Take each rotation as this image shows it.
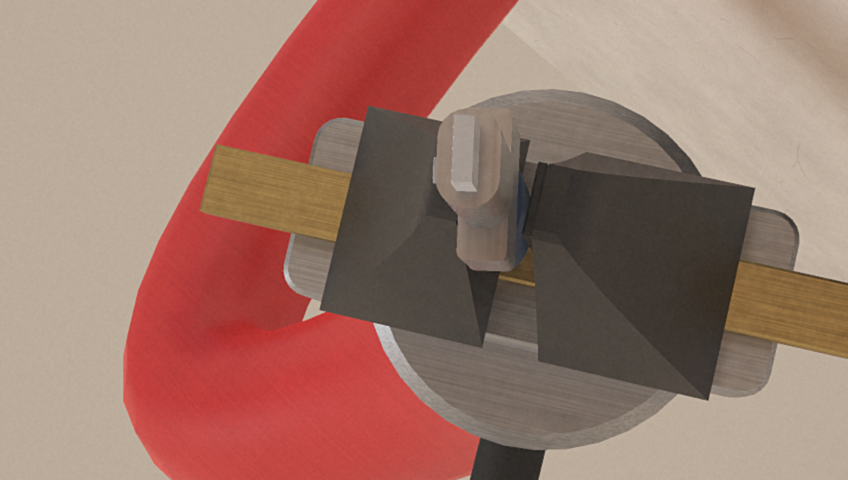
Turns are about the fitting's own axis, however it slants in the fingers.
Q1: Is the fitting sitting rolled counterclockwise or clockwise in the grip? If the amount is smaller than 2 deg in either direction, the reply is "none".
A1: Counterclockwise
